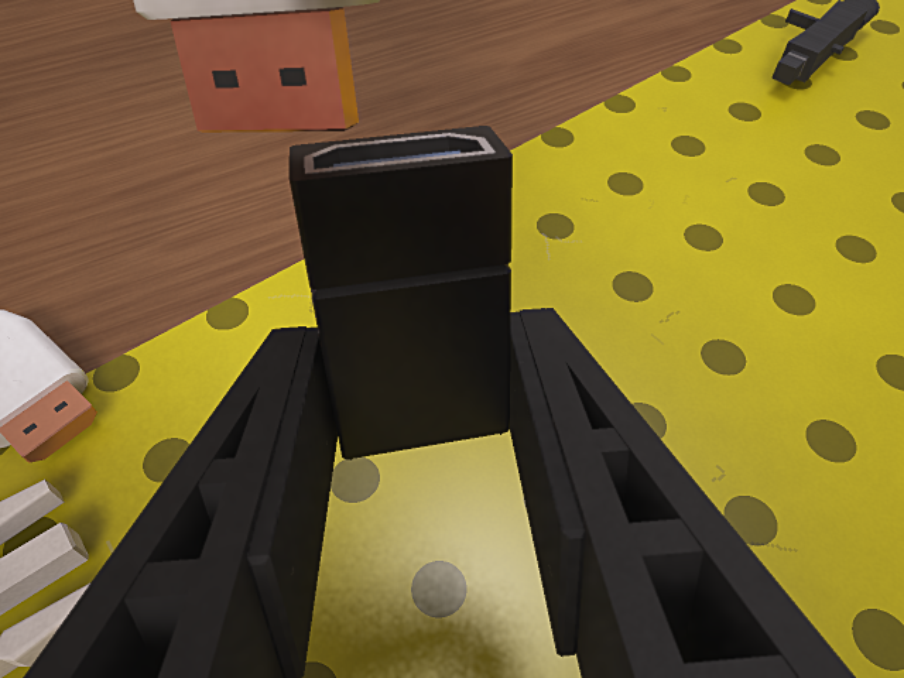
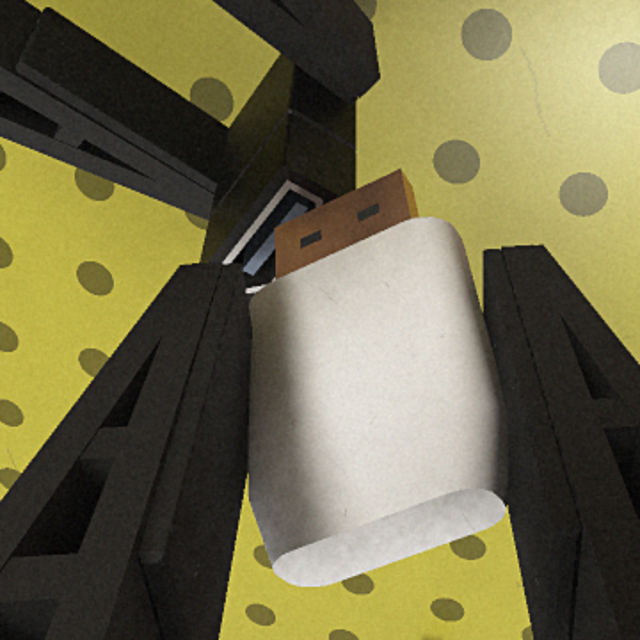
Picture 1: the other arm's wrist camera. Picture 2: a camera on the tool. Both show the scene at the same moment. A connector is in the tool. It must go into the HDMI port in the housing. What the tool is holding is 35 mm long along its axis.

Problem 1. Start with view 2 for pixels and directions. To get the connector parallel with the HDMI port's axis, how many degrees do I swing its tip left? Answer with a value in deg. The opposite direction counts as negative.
-5
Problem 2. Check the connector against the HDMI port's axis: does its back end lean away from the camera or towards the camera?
Away
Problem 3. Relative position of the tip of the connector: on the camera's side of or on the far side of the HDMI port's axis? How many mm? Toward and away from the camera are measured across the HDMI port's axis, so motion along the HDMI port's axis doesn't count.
Camera's side, 7 mm
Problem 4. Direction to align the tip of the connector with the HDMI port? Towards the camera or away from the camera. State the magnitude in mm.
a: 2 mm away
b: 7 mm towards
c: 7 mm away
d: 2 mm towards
c
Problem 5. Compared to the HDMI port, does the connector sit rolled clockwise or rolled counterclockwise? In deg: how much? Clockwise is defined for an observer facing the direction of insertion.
Clockwise, 27 degrees
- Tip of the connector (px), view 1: (282, 126)
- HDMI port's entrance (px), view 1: (397, 150)
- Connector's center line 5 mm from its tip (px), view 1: (271, 64)
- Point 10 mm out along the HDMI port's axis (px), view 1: (385, 24)
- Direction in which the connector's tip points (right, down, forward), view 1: [0.07, 0.87, 0.48]
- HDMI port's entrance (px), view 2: (273, 245)
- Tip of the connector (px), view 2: (347, 211)
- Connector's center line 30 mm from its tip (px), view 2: (380, 475)
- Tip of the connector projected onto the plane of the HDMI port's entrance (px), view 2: (347, 199)
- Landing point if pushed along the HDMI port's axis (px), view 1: (287, 151)
